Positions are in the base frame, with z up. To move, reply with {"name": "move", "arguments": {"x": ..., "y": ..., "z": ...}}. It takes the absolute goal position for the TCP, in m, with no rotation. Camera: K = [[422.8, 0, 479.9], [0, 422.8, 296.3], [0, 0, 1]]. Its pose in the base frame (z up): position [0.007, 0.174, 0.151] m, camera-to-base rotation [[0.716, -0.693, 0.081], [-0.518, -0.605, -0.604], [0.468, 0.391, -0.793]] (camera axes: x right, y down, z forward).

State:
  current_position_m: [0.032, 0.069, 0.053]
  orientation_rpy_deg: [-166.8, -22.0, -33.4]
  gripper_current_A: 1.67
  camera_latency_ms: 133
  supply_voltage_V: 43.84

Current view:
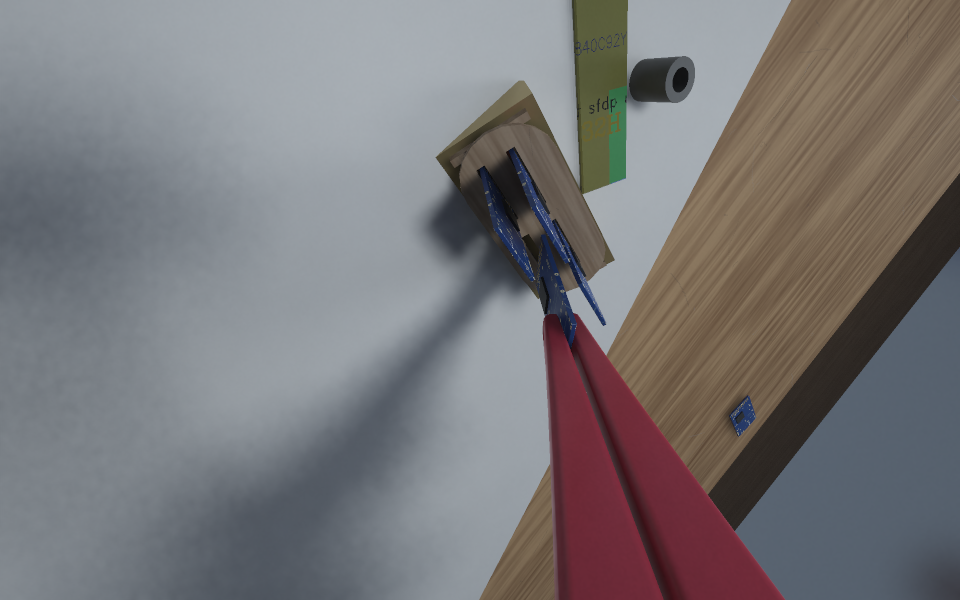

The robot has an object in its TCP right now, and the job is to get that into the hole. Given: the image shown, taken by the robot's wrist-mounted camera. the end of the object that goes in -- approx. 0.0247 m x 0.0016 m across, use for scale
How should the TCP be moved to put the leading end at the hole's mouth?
{"name": "move", "arguments": {"x": 0.037, "y": 0.059, "z": 0.039}}

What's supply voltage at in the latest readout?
43.84 V
